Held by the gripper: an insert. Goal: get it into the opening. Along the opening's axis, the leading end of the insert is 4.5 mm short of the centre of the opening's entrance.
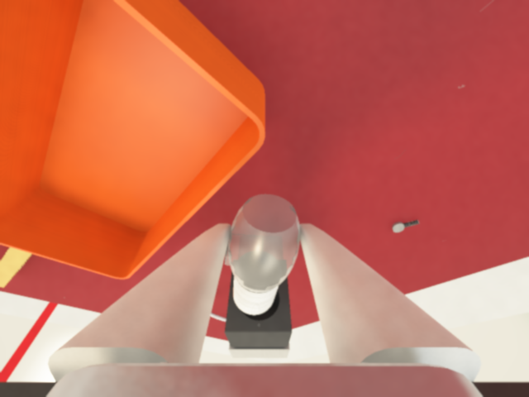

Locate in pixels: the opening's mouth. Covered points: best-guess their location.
[259, 298]
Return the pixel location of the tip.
[253, 293]
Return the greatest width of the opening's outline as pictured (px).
42 px
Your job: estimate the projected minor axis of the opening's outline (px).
41 px
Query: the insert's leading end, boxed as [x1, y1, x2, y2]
[234, 275, 272, 314]
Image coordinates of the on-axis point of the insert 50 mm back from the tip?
[261, 254]
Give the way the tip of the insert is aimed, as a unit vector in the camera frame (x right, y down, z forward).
[-0.12, 0.75, 0.65]
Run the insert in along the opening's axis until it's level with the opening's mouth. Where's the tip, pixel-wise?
[254, 296]
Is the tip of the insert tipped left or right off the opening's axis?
Left
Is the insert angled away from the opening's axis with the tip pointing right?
No
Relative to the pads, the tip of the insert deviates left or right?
Left
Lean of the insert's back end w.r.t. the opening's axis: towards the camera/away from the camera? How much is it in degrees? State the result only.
Away, 2 degrees
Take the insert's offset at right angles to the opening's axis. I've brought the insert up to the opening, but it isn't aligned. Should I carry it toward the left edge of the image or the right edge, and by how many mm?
The right edge, 4 mm
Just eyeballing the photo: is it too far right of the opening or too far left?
It's too far left.
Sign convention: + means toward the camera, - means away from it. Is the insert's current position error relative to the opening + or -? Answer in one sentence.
The error is -.
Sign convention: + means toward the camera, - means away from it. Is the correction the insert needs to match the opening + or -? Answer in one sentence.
The correction is +.
